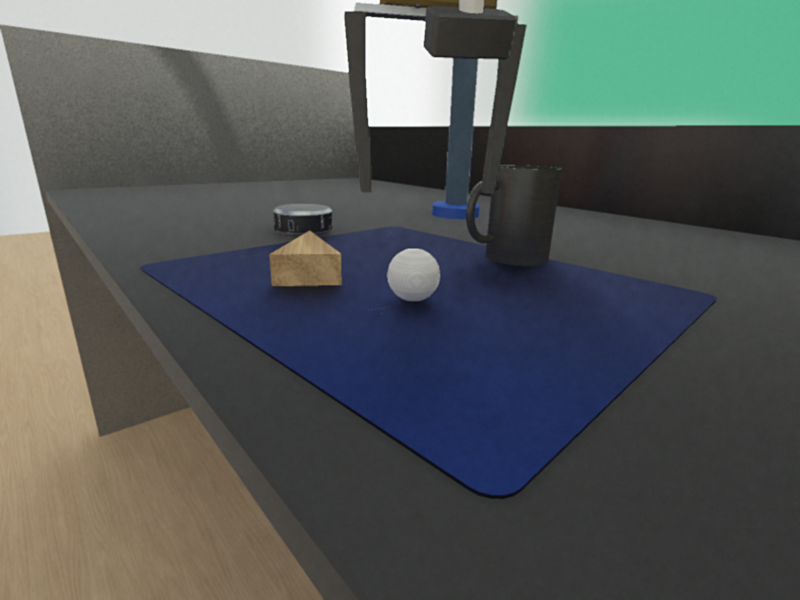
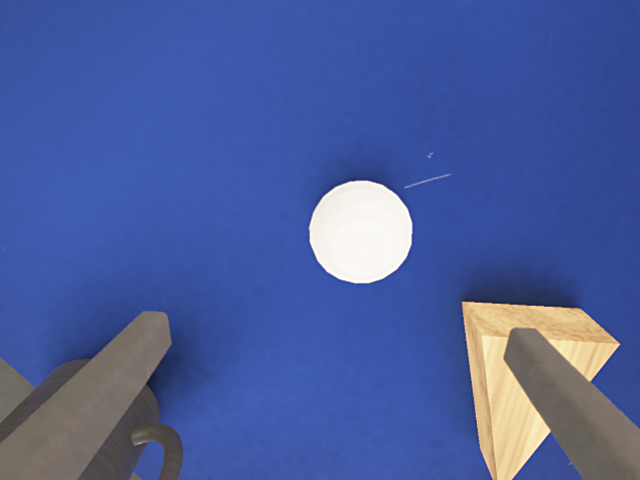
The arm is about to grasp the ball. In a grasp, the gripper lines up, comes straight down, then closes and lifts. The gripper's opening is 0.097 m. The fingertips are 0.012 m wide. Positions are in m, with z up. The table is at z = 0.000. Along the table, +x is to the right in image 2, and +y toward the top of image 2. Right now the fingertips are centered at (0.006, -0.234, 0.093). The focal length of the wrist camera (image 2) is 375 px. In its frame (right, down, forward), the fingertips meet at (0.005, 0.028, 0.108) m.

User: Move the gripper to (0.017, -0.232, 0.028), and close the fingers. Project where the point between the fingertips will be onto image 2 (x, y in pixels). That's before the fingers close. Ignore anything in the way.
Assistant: (358, 244)

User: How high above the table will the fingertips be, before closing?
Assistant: 0.028 m

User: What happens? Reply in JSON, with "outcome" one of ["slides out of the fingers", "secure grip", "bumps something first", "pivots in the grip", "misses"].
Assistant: {"outcome": "secure grip"}
